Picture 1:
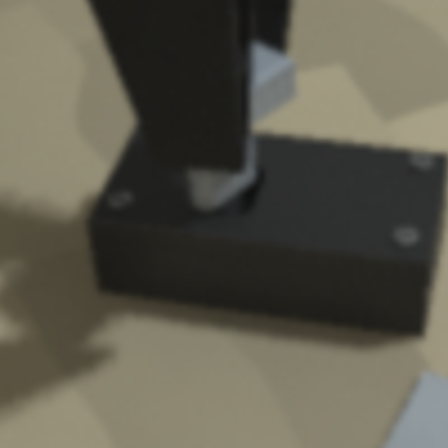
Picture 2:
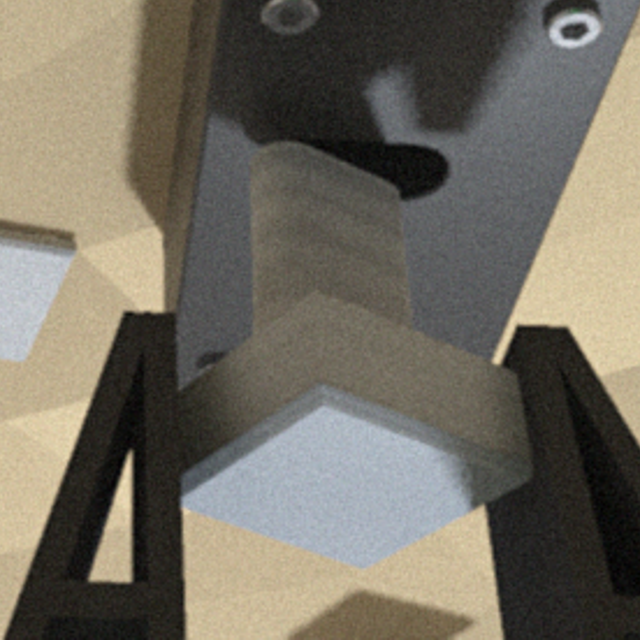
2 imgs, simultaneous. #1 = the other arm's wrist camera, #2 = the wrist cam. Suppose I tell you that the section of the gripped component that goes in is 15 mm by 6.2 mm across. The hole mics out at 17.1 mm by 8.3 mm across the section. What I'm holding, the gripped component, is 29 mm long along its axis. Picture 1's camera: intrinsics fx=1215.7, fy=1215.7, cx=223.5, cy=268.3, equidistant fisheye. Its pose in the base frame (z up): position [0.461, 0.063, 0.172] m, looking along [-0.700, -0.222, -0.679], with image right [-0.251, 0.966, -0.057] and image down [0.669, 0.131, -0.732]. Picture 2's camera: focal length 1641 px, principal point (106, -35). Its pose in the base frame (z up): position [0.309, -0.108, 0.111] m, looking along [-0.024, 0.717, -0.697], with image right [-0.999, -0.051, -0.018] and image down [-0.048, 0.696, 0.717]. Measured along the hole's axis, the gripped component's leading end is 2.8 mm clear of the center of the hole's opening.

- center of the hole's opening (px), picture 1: (237, 189)
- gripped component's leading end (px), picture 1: (223, 186)
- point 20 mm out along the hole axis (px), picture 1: (232, 106)
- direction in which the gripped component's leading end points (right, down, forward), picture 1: [0.06, 0.72, 0.70]
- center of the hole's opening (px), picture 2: (354, 171)
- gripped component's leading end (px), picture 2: (325, 181)
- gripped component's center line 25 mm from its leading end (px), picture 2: (341, 440)
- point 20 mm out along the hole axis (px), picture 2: (375, 366)
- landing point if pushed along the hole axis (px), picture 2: (323, 156)
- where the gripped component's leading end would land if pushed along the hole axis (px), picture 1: (224, 197)
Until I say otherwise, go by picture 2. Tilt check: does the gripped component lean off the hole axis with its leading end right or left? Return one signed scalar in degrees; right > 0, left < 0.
1
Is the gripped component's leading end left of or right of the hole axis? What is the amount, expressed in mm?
left, 3 mm
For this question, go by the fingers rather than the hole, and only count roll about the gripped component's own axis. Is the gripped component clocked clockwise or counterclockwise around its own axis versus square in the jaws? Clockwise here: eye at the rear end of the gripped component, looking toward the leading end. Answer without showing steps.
clockwise
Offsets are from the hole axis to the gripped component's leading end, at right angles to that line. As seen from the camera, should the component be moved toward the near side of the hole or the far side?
far
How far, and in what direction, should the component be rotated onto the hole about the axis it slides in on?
30 degrees counterclockwise
